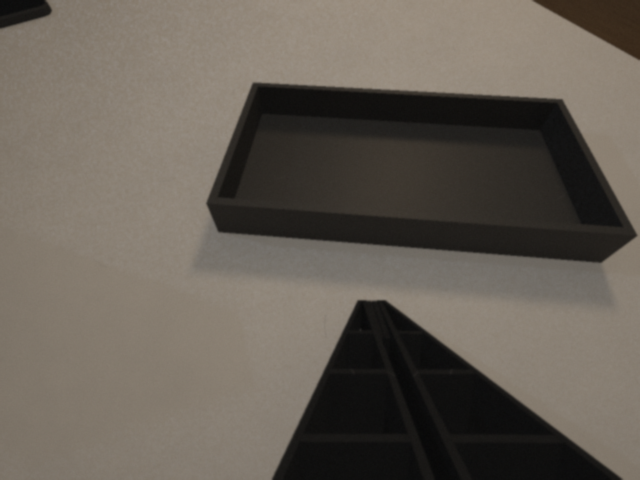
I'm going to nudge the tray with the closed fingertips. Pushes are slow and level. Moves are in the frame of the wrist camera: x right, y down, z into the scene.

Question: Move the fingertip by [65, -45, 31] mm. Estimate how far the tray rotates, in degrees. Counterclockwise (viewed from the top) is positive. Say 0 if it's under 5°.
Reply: 15
